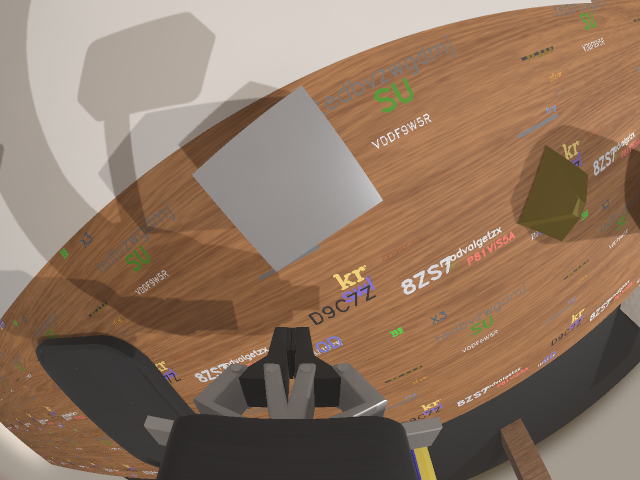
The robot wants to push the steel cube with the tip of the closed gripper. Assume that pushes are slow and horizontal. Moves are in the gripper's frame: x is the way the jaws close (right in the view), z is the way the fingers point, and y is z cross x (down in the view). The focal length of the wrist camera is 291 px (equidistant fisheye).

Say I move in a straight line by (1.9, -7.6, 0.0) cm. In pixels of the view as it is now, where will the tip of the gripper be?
(333, 198)

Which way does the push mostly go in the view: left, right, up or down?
up

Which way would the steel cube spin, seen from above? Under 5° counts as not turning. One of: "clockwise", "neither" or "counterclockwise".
counterclockwise
